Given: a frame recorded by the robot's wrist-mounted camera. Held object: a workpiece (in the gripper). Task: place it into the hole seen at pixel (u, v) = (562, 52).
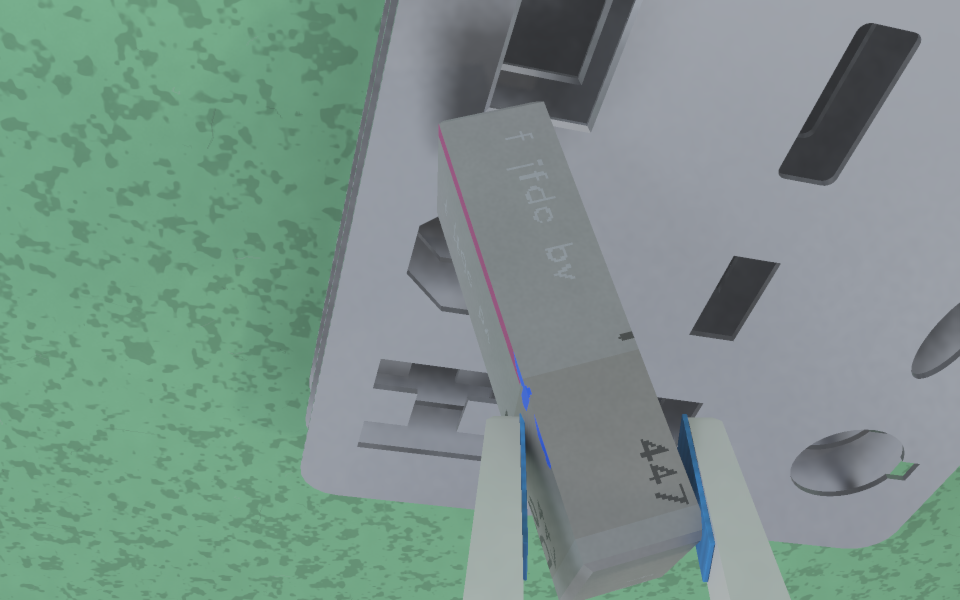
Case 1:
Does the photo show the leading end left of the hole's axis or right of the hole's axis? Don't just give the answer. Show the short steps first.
Leading end at [485, 154], hole at [562, 52]
Gap along the axis ≈ 11.6 mm
Pushed straight in, it lands at [482, 117]
Its miss has a component of 86.8 px left
Scale that way ≈ 5.39 px/mm
Offset = 86.8 / 5.39 = 16.1 mm
=> left

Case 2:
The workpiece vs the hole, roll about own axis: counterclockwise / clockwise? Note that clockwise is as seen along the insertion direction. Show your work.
Across its leading end, its midline runs from [442, 164] to [527, 145]
Matched to the hole, that would run from [443, 157] to [525, 152]
So it's rolled about 14° counterclockwise
=> counterclockwise

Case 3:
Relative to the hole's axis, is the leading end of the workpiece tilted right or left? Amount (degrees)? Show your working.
Leading end at [485, 154]
50 mm back along its center line: [571, 404]
If it were straight, that would be at [499, 359]
The difference has a component of 63.7 px right
At about 6.43 px/mm, that's 63.7 / 6.43 = 9.9 mm
Its tail end leans asin(9.9 / 50) = 11° that way, so its leading end points left
=> left, 11°

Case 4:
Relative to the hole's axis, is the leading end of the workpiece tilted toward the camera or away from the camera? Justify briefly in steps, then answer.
If it were straight, the workpiece would be seen about 37° from end-on
It's seen about 59° from end-on
Its tail end leans 59 - 37 = 22° away from the camera, so its leading end points toward the camera
=> toward

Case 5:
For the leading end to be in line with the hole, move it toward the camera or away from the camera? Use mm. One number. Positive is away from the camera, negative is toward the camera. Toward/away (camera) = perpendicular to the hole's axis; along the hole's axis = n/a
-11.9

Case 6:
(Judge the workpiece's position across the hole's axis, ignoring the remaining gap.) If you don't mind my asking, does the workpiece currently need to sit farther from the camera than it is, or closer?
closer

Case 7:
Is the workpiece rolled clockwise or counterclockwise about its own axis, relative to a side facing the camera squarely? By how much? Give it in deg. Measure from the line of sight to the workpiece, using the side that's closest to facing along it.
clockwise, 14°
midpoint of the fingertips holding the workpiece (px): [601, 431]
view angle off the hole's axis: 32°
